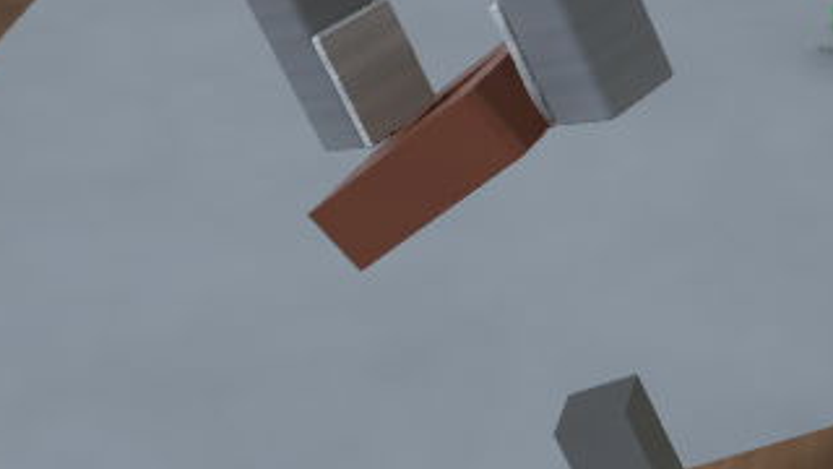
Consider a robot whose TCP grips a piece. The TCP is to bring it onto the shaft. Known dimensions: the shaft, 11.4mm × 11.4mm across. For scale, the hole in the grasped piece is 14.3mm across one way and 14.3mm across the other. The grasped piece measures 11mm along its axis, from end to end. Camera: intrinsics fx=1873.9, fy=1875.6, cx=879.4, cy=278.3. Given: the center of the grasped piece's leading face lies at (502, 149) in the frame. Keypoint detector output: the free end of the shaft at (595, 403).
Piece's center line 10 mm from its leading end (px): (458, 99)
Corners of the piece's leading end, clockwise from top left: (483, 145), (644, 27), (525, 154), (355, 275)
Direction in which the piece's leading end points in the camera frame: [0.62, 0.74, 0.27]
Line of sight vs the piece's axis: 85°
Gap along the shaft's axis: 33.1 mm
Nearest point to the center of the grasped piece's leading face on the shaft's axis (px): (499, 210)
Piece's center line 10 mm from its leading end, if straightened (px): (473, 91)
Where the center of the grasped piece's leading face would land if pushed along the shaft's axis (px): (591, 329)
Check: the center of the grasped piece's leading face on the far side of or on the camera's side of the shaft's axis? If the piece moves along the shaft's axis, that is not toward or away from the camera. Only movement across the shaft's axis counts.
Far side
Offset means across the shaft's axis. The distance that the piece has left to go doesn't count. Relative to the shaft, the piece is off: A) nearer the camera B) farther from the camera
B
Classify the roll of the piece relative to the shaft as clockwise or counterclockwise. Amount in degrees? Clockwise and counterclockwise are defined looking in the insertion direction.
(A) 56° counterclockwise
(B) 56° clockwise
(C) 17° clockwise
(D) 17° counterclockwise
C
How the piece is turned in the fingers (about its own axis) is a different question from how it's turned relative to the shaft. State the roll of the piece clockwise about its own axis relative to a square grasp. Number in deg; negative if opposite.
-16
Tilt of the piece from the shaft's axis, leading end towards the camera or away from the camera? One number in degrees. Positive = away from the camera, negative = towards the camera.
-11
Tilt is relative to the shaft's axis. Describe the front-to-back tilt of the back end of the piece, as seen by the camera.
Leaning away from the camera
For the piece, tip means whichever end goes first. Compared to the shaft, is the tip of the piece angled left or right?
Right.
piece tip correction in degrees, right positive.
-15
